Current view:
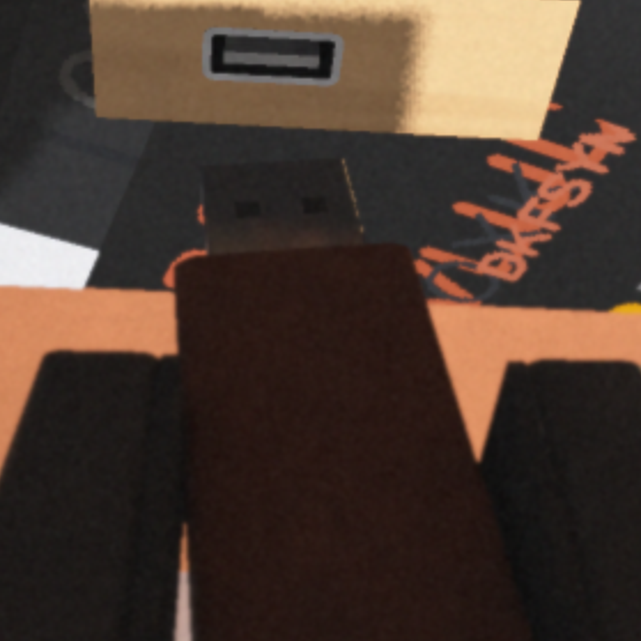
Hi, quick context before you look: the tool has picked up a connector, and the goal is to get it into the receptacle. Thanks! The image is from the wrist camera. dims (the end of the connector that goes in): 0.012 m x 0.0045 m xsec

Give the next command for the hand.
Swing the connector's rear end 7° left, pivoting on its tip. Roll it 2° clockwise, as seen from its rear end. Then guide it straight in.
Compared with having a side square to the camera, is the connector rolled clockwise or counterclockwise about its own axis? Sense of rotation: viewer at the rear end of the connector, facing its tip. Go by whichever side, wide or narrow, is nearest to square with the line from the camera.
clockwise
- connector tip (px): (271, 179)
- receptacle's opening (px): (272, 56)
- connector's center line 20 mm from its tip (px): (306, 377)
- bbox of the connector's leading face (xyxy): [200, 155, 343, 203]
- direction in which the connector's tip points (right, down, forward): [-0.11, -0.61, 0.79]
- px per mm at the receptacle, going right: 10.0
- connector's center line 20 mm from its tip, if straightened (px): (271, 378)
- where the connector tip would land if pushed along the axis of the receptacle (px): (272, 56)
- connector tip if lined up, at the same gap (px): (272, 179)
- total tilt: 7°
